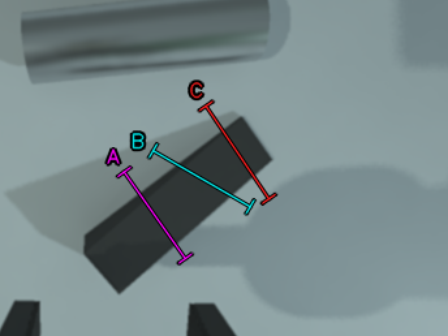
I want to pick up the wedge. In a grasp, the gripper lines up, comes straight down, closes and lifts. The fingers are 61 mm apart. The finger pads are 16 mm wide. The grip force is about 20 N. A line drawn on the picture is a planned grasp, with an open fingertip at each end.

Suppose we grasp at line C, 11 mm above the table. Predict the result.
The fingers miss it, and close on air.
